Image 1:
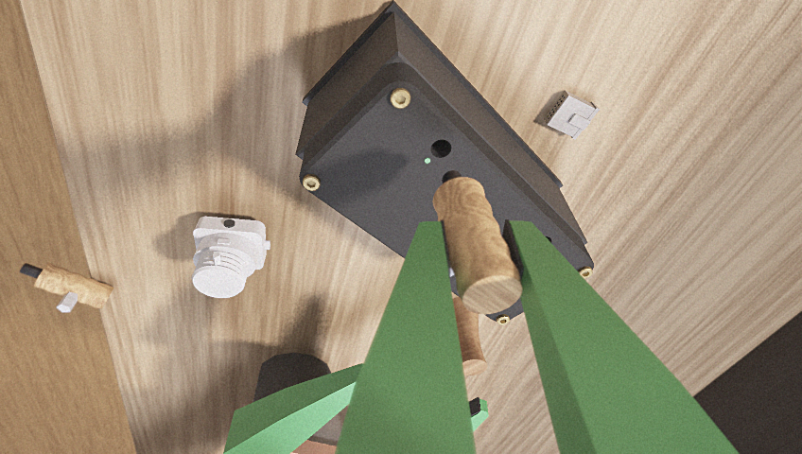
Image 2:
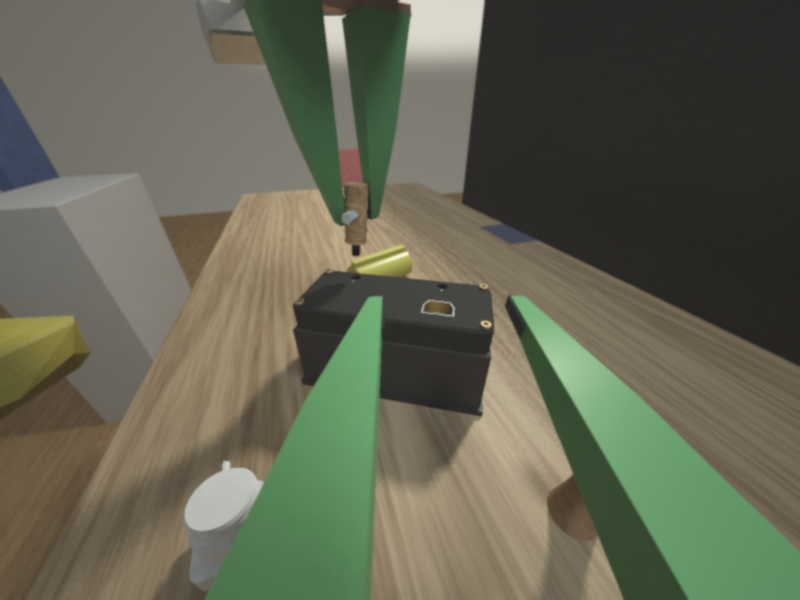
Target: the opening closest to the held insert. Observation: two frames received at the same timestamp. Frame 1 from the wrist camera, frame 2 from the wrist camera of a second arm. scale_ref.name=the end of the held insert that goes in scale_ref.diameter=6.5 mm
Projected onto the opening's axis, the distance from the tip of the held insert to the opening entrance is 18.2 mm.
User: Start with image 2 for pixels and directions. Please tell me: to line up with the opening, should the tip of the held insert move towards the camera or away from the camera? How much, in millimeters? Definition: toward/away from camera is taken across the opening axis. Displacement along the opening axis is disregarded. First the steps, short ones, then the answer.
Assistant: Image 2: tip at (355, 254), opening at (356, 277)
Image 1: tip at (451, 178), opening at (441, 148)
Let g be the gap along the axis, d the offset away from image 2's camera, and s the offset to the right in image 2
s ≈ 1.3 mm
In image 2 it looks 16.4 mm out along the axis: 0.89 g + 0.46 d = 16.4
In image 1 it looks 9.9 mm out along the axis: 0.53 g - 0.68 d + 0.52 s = 9.9
Solving: g = 18.1 mm, d = 0.6 mm
Answer: Towards, 0.6 mm
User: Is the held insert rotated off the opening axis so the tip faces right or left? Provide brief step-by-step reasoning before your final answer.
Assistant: Tip at (355, 254)
30 mm back along its center line: (356, 213)
If it were straight, that would be at (352, 213)
The difference has a component of 3.9 px right
At about 1.49 px/mm, that's 3.9 / 1.49 = 2.6 mm
Its rear end leans asin(2.6 / 30) = 5° that way, so its tip points left
Answer: Left
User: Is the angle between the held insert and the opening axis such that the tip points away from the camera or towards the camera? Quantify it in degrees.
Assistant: 0 degrees
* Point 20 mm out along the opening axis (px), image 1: (448, 181)
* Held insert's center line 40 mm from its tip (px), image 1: (483, 270)
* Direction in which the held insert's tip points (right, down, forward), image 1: [-0.12, -0.67, 0.73]
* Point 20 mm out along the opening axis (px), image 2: (353, 252)
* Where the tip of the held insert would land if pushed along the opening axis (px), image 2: (357, 277)
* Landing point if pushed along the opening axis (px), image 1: (444, 148)
